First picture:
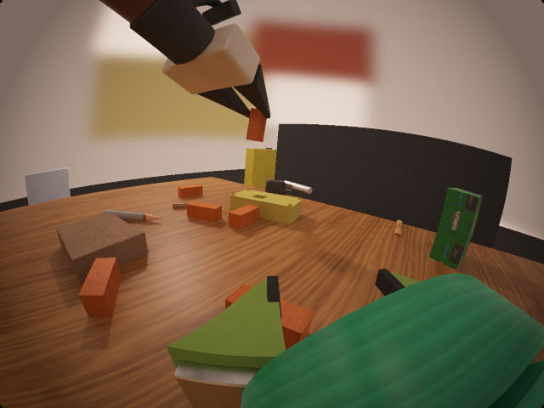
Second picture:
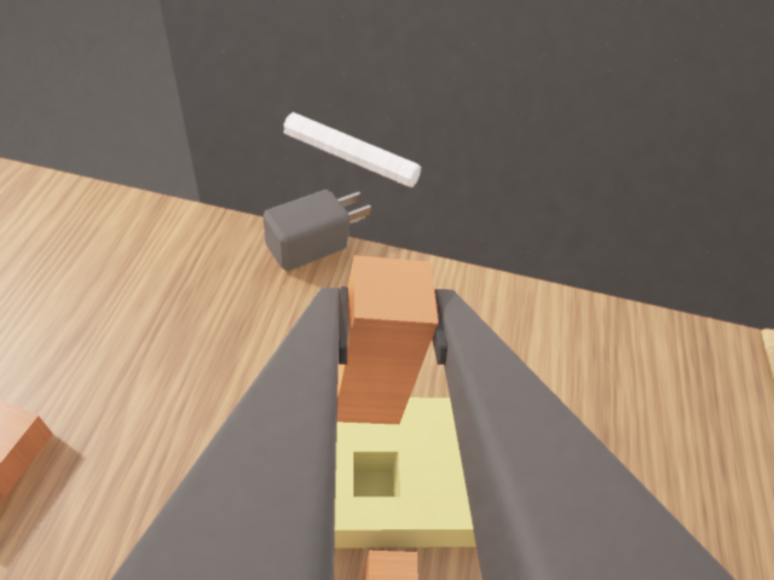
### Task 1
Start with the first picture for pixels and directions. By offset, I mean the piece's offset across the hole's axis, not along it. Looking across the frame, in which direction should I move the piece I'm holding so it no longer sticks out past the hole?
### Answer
To the right.

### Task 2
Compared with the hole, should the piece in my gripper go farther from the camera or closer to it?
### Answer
It should go farther from the camera.

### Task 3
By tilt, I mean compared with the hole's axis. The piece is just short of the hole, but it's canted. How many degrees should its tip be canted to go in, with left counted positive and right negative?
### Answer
-5°

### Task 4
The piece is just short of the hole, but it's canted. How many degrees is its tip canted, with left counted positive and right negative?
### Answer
+5°

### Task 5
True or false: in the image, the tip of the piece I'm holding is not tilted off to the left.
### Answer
False
